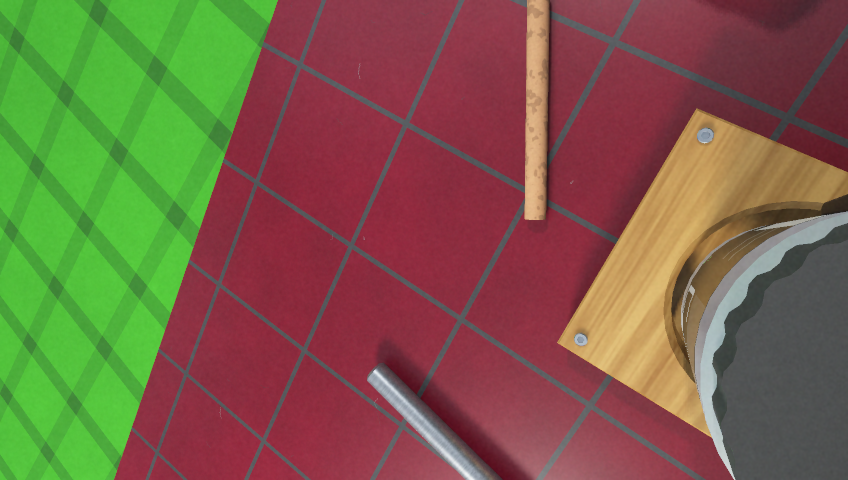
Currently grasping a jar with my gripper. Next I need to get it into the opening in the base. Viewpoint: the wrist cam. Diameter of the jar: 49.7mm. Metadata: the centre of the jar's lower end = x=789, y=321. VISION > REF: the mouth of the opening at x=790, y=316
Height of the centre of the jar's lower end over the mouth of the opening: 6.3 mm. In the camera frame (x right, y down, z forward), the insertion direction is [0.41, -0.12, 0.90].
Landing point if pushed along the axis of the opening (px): x=784, y=314
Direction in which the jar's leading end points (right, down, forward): [0.40, 0.01, 0.91]
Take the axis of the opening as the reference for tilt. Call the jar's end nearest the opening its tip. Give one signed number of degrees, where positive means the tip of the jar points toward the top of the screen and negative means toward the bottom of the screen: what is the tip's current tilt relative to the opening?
-7
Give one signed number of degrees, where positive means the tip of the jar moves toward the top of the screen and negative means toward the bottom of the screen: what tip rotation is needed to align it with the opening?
7
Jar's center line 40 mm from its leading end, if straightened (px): x=834, y=377
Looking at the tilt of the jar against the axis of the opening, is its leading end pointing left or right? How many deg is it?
0°
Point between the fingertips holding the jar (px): x=826, y=344
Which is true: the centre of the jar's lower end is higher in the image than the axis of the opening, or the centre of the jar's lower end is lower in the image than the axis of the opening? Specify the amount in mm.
Higher, 0.4 mm
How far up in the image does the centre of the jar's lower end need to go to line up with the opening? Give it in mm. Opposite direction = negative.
-0.4
